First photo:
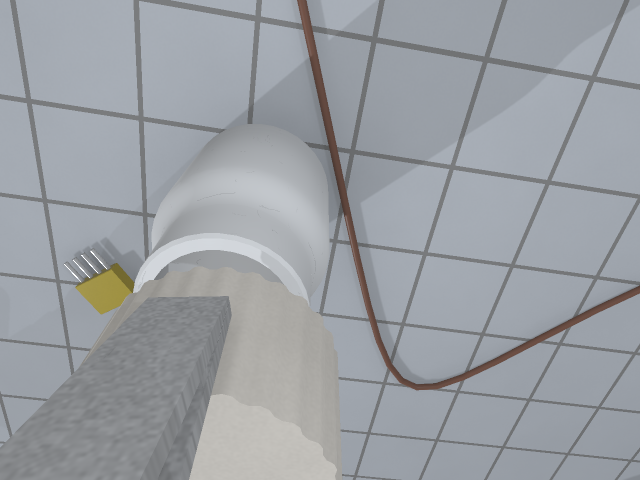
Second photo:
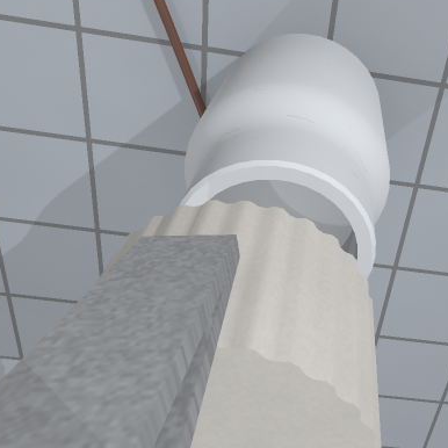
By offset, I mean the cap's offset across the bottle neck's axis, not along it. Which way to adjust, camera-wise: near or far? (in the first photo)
Far.

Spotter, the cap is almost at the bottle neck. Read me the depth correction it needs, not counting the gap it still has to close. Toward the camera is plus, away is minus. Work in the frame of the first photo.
-1.5 mm

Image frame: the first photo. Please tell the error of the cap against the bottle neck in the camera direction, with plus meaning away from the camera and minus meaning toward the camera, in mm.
-1.5 mm

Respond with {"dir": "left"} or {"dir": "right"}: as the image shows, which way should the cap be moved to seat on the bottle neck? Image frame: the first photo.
{"dir": "left"}

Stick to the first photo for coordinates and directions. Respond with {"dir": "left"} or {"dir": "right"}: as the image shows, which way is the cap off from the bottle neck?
{"dir": "right"}

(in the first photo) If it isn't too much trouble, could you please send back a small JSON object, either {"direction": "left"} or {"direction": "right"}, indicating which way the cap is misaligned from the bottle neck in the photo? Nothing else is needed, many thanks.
{"direction": "right"}
